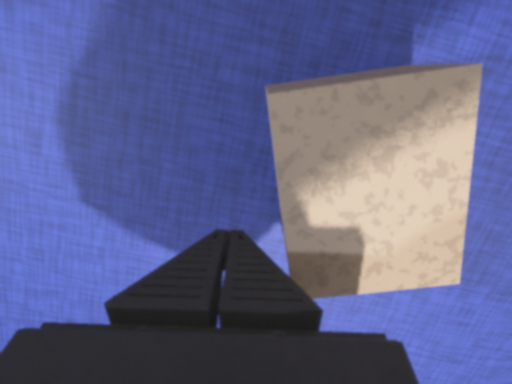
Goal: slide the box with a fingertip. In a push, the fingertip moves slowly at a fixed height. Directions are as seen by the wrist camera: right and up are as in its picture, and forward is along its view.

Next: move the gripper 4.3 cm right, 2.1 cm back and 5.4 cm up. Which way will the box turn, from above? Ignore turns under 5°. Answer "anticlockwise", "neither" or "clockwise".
clockwise

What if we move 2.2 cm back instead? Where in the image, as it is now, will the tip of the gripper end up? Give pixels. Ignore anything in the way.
(224, 245)
